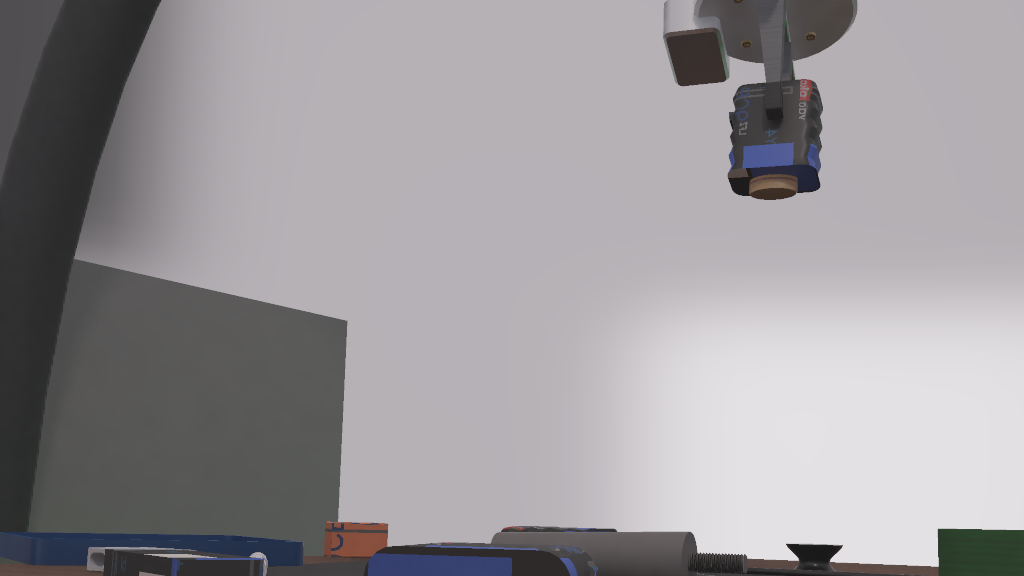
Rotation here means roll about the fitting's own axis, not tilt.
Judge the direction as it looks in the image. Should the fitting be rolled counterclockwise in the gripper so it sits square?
No
